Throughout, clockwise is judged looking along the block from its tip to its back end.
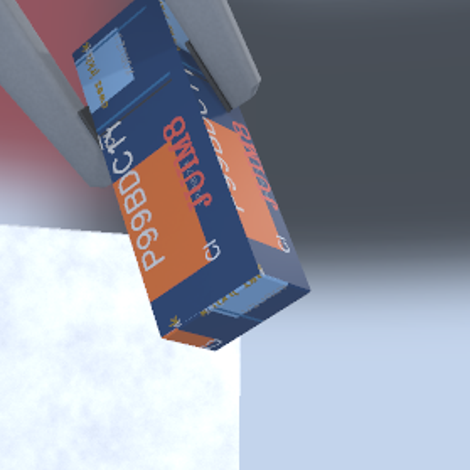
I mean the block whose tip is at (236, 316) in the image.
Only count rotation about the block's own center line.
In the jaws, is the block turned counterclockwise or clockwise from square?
counterclockwise

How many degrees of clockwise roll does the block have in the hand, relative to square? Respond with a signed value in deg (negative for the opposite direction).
-9
